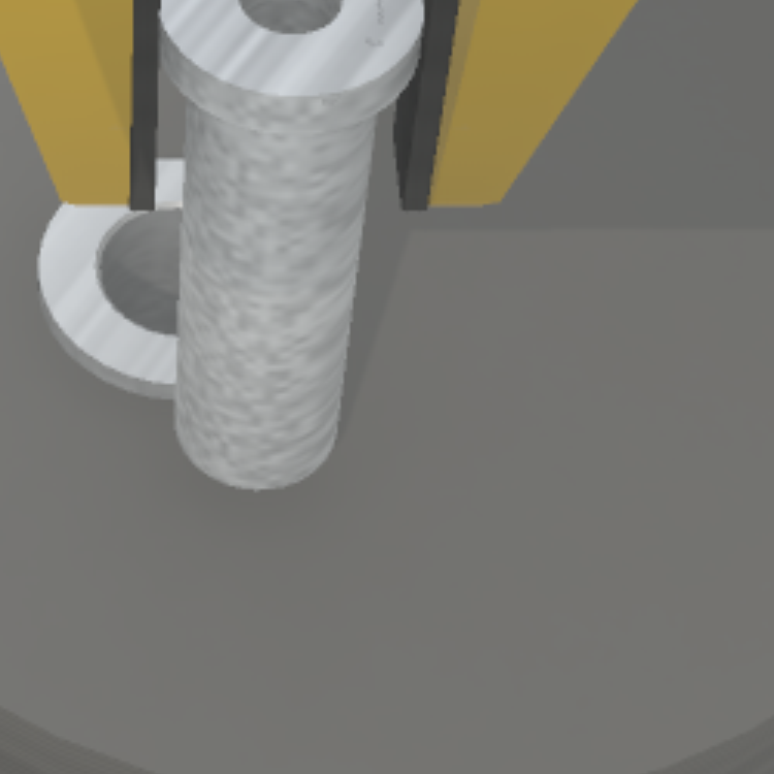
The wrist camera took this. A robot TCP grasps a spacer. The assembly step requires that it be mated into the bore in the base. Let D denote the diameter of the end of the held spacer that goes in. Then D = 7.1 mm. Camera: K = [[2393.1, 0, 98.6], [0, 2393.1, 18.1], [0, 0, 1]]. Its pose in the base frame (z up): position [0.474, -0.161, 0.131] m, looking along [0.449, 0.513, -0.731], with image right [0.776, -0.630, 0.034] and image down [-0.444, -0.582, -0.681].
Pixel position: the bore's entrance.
(179, 267)

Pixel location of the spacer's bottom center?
(255, 420)

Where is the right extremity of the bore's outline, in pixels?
(258, 277)

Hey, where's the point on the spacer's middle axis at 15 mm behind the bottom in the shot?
(273, 200)

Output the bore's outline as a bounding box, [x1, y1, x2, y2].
[100, 205, 257, 332]

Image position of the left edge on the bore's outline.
(100, 257)

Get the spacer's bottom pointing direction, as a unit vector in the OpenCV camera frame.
[0.00, 0.69, 0.72]

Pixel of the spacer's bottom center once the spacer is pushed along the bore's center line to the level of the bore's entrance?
(252, 440)

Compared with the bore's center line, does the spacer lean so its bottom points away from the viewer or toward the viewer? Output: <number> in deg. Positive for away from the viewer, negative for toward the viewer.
-0.7

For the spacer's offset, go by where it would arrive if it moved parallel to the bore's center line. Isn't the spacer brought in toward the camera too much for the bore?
Yes

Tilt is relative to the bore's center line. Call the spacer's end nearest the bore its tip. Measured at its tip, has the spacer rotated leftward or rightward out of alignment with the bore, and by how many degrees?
Rightward, 2.0°

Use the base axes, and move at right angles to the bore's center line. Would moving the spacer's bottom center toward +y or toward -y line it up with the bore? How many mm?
9.2 mm +y

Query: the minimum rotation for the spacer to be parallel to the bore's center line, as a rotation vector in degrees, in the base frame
[2, 1, 0]

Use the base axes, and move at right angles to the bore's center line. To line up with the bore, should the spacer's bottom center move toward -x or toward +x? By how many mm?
3.6 mm +x

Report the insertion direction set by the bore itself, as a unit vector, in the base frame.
[0.00, 0.00, -1.00]

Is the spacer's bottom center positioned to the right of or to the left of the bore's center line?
Right

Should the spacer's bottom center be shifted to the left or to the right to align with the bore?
Left

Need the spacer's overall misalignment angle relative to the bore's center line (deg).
2.2

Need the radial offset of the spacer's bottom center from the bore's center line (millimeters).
9.9
